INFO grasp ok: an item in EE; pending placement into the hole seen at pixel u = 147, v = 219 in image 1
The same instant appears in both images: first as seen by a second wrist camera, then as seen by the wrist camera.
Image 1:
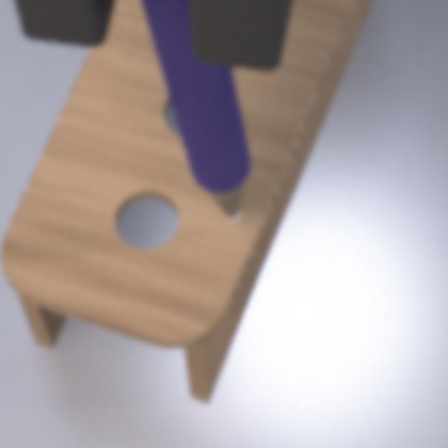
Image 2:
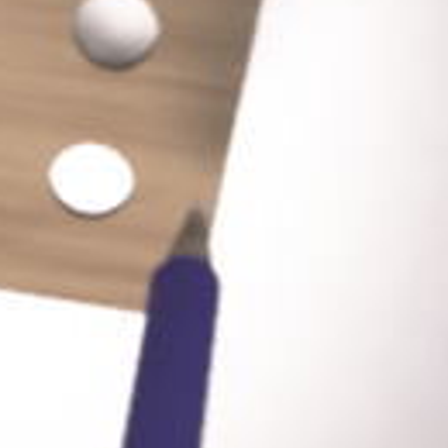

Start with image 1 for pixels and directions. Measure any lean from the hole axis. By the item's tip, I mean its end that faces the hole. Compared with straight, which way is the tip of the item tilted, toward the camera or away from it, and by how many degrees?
Away from the camera, 2°

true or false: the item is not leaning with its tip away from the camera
false

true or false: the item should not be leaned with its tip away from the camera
true

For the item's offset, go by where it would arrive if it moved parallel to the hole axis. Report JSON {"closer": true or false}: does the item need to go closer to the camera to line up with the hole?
{"closer": false}

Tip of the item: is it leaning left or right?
Right.

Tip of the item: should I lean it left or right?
Left.

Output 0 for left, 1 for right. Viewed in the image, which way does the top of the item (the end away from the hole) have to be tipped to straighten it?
1

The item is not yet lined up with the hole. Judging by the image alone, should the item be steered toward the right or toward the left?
Toward the left
